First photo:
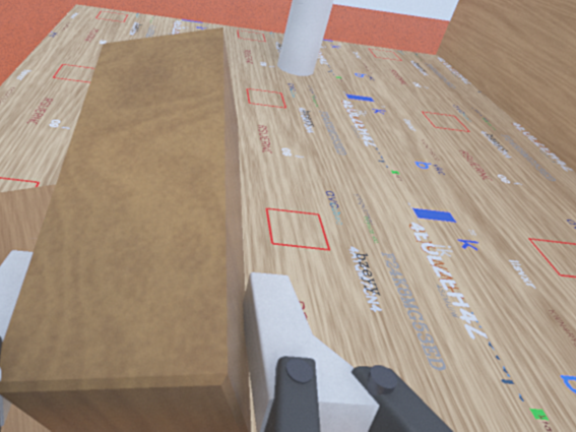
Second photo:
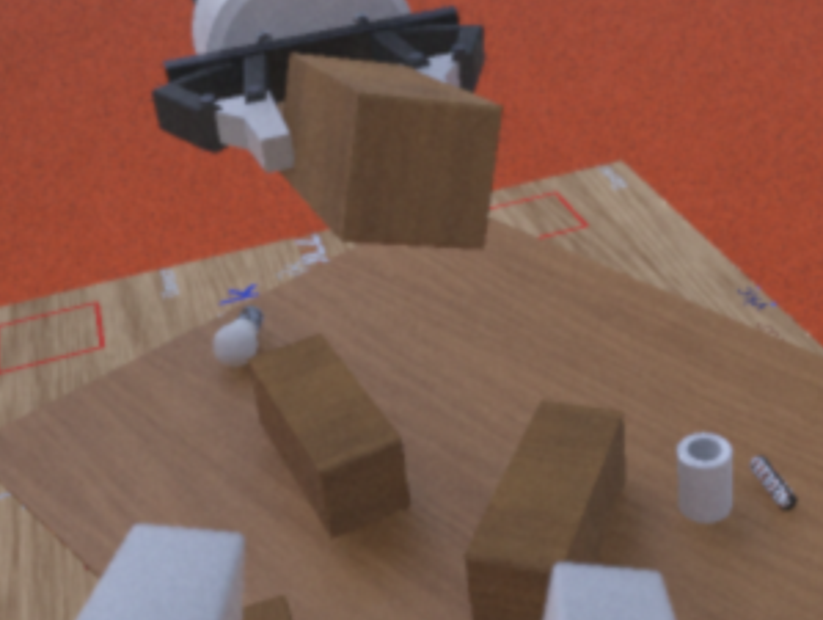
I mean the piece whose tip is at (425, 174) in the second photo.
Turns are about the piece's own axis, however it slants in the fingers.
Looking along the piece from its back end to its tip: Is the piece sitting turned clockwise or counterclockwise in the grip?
counterclockwise
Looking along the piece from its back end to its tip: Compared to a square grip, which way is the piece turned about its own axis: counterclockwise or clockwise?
counterclockwise
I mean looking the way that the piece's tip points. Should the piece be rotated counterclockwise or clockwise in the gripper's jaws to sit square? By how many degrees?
17.3° clockwise
